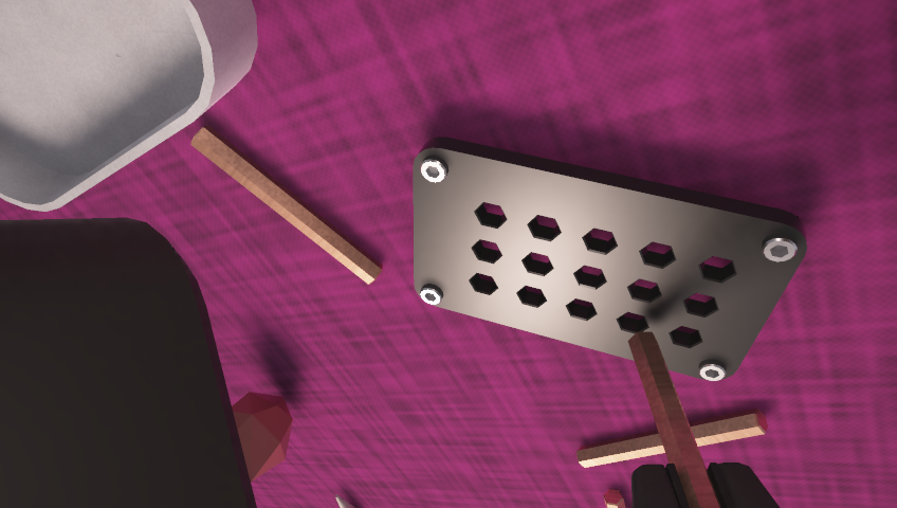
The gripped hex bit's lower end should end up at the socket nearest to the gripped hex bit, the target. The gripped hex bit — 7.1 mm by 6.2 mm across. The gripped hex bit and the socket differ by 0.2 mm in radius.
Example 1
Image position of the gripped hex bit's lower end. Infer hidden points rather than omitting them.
(641, 339)

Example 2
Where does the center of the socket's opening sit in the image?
(632, 323)

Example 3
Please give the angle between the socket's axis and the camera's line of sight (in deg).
47.4 degrees

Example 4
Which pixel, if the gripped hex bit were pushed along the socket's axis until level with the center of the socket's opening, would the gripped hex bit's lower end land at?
(643, 326)

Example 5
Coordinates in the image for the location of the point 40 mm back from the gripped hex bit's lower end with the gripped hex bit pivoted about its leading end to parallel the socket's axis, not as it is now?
(620, 488)

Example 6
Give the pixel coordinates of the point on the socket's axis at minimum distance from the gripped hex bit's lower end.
(630, 336)

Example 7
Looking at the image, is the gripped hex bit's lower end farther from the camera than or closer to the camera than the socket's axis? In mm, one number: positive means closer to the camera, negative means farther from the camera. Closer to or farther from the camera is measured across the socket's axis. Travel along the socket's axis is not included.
-0.5

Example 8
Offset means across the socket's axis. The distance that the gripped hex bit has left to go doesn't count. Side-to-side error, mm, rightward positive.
2.7 mm

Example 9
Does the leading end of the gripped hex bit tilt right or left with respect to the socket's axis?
left

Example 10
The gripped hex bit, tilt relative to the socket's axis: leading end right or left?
left

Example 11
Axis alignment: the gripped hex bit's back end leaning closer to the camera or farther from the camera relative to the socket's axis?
closer
